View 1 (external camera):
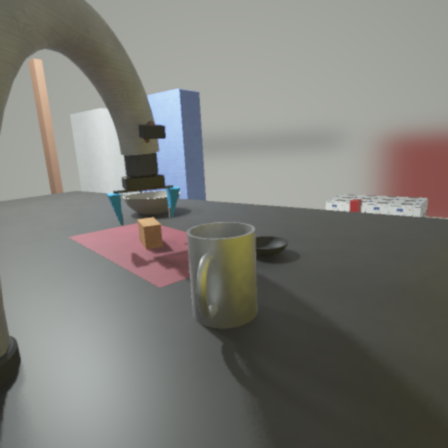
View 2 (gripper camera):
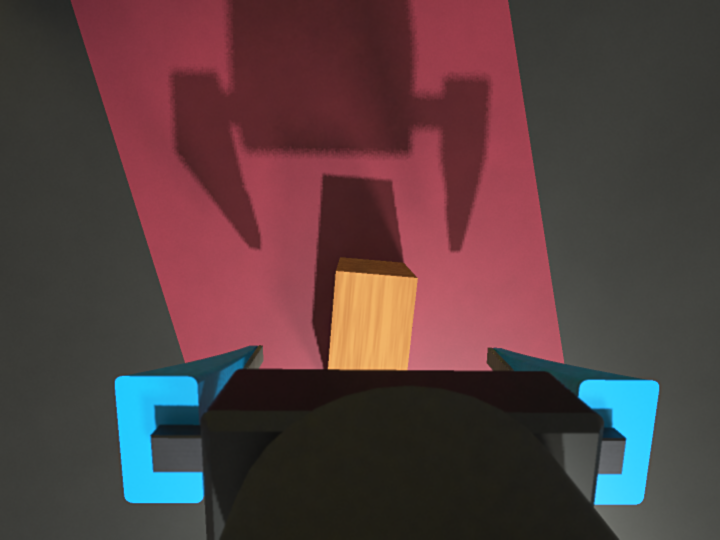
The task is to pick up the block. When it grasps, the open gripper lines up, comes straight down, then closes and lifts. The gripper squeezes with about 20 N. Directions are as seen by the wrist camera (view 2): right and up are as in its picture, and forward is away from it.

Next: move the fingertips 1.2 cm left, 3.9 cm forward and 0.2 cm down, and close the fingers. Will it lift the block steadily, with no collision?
Yes
